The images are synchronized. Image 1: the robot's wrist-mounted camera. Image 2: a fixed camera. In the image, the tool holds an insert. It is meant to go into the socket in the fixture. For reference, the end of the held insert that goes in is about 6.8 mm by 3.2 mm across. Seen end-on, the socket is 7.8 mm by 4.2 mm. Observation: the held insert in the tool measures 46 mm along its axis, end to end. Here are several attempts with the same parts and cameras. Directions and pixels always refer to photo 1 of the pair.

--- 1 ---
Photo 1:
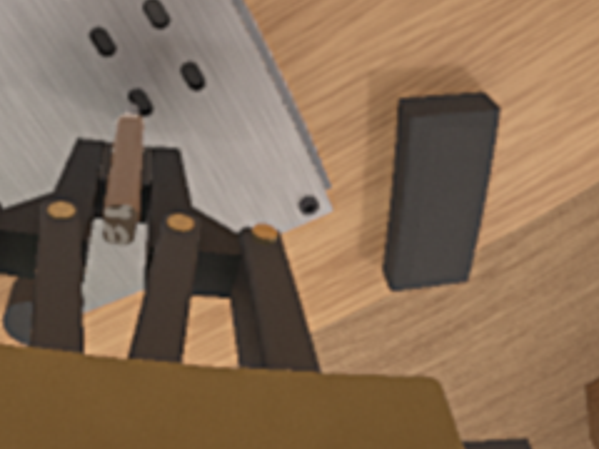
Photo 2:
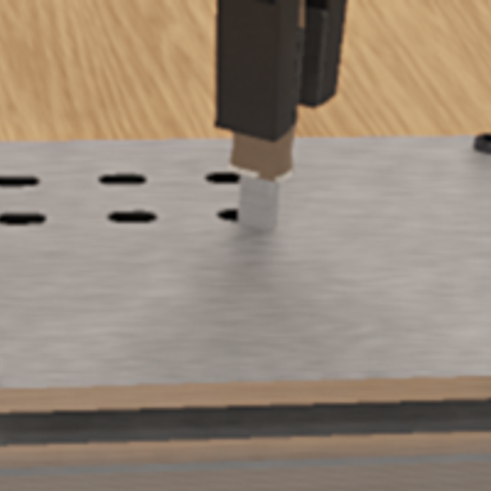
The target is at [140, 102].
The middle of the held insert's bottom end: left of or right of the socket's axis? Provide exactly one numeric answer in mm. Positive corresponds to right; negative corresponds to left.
-2

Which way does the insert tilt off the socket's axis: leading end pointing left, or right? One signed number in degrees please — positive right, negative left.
0.0

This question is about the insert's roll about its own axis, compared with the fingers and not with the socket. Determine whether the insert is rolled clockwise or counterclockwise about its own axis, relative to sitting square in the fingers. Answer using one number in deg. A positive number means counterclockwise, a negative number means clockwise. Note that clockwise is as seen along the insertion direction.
0.0

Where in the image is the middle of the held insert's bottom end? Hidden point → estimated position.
[131, 115]

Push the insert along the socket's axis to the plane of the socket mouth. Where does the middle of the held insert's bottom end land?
[131, 115]

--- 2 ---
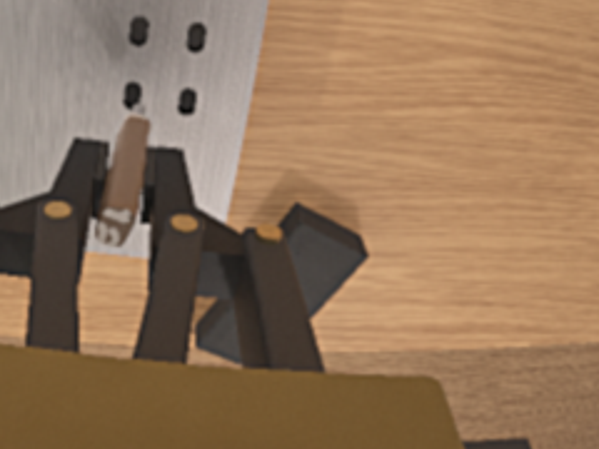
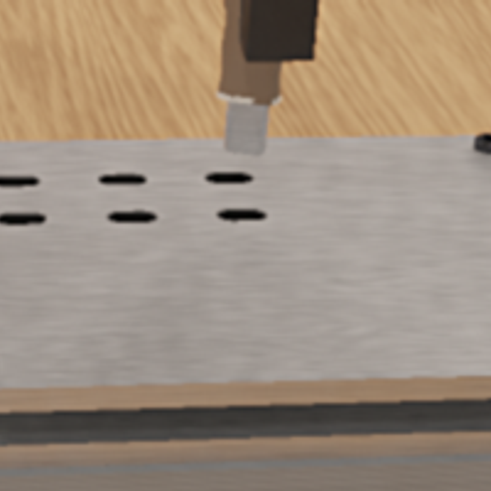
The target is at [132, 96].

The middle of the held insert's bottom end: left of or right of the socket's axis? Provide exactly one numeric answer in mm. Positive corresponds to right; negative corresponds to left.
2

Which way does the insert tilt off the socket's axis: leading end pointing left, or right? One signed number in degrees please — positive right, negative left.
2.1

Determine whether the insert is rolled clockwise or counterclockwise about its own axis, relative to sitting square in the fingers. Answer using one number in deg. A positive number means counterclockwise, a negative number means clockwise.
-16.9

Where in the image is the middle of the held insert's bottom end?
[136, 114]

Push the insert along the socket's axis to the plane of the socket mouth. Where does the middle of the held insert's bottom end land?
[138, 97]

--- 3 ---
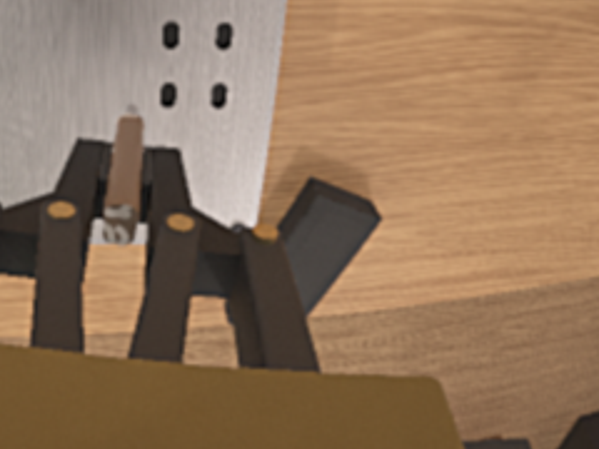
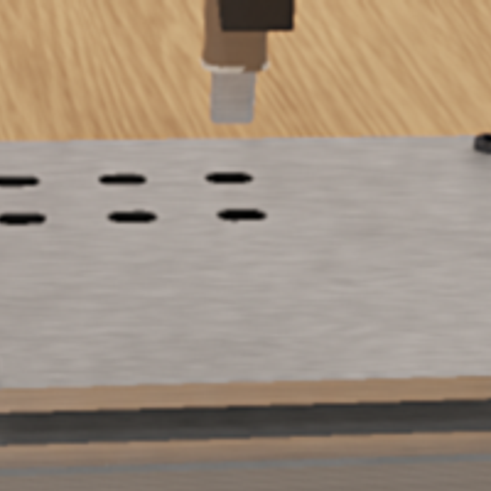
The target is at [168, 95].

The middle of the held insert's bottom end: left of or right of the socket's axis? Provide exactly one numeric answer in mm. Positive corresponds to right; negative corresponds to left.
-10

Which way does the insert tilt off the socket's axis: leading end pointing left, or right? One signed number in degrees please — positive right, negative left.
4.4

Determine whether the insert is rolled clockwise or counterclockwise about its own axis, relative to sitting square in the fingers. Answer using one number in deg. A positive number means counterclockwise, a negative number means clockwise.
0.0

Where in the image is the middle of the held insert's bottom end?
[131, 115]

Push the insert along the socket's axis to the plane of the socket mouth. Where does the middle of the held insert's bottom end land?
[128, 80]
